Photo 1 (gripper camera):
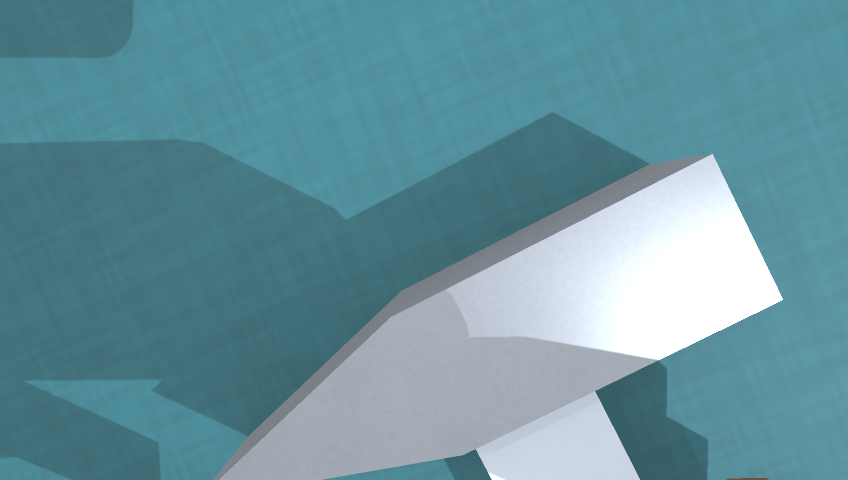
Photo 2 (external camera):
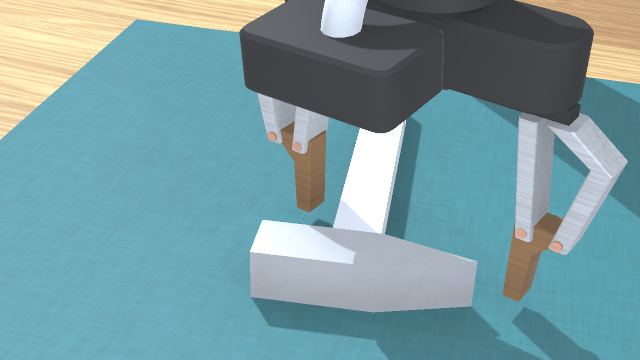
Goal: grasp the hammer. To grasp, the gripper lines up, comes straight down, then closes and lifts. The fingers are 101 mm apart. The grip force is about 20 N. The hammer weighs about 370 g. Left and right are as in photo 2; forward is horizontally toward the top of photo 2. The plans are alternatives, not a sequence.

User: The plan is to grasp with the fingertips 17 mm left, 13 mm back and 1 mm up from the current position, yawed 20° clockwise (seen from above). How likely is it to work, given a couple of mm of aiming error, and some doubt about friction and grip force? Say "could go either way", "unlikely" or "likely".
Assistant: could go either way

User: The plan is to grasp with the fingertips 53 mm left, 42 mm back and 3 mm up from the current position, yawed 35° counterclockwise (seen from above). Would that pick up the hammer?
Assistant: No

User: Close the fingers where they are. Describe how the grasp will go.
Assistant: It's held firmly, and lifts cleanly.

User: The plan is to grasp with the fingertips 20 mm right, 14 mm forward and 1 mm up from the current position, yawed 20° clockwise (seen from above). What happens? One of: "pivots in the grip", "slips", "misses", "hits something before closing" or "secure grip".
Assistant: hits something before closing

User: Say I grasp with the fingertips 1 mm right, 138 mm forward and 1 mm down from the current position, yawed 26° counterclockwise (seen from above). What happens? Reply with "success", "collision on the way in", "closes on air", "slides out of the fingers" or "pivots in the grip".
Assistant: pivots in the grip

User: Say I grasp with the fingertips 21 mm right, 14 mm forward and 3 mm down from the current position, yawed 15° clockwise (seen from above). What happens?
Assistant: A finger hits the hammer on the way in.

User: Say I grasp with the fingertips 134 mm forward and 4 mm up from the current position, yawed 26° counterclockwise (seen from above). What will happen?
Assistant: It swings in the fingers, since they grip too far from its center of mass.

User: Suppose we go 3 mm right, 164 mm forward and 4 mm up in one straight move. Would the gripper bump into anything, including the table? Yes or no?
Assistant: No

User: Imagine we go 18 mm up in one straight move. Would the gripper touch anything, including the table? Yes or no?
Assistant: No

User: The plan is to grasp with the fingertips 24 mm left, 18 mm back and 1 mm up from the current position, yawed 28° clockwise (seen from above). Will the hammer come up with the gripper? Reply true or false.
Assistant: true

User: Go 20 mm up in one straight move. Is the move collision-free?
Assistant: Yes
